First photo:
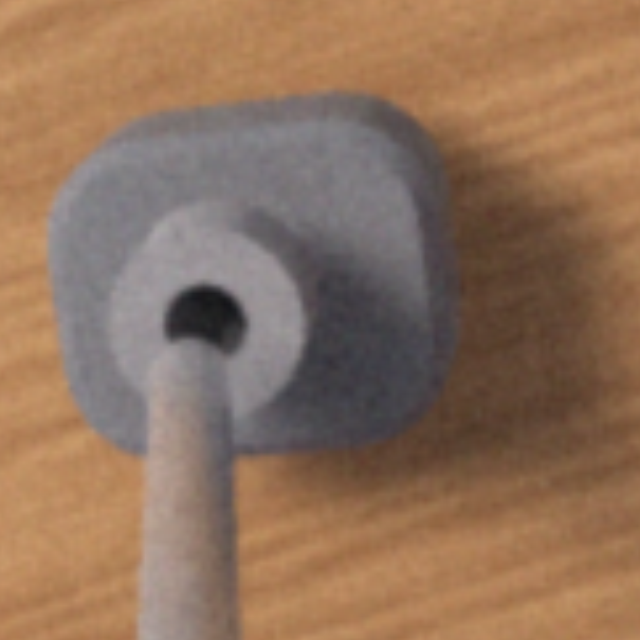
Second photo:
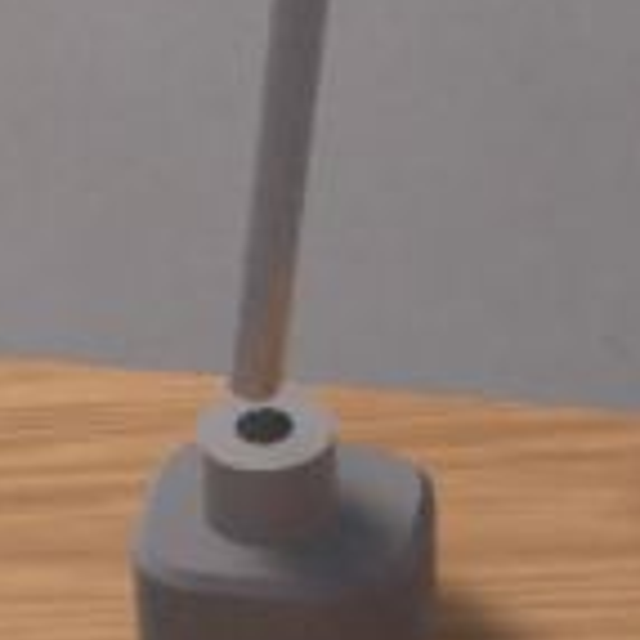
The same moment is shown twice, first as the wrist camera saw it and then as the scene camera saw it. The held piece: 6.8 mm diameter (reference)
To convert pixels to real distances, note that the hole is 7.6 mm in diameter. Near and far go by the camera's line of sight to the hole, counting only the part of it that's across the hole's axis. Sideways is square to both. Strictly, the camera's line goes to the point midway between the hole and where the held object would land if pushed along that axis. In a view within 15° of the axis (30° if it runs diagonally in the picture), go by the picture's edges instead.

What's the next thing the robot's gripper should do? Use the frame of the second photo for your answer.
Swing the held piece's rear end 7.0 degrees to the left and 5.0 degrees away from the viewer, pivoting on its tip. Move the held piece 1.0 mm to the right and 2.3 mm away from the viewer. Then slide it straight in.
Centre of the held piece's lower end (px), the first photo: (190, 377)
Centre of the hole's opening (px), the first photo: (205, 324)
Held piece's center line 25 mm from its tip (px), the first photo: (190, 473)
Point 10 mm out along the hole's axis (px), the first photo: (189, 353)
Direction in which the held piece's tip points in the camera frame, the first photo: [0.00, -0.25, 0.97]
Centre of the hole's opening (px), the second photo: (265, 426)
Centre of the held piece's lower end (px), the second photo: (255, 383)
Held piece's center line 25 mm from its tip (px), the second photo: (273, 226)
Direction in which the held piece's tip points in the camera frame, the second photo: [-0.08, 0.65, 0.76]
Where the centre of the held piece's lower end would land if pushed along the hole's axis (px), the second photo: (257, 438)
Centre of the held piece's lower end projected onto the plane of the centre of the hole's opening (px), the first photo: (204, 352)
